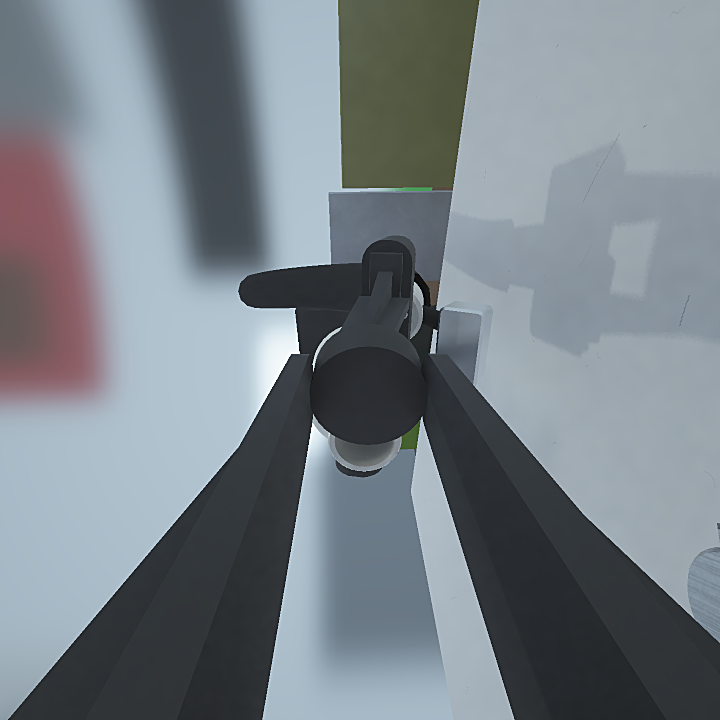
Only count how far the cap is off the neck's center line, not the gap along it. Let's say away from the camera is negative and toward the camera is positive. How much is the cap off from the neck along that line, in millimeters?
+27.7 mm
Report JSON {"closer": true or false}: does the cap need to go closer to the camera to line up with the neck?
{"closer": false}
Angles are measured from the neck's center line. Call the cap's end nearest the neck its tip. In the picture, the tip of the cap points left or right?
right
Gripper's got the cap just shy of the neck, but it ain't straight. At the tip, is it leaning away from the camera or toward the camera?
Toward
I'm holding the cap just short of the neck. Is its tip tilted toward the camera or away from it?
Toward the camera.
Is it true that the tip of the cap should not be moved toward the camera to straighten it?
Yes
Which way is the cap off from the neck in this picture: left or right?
right
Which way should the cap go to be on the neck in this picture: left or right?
left
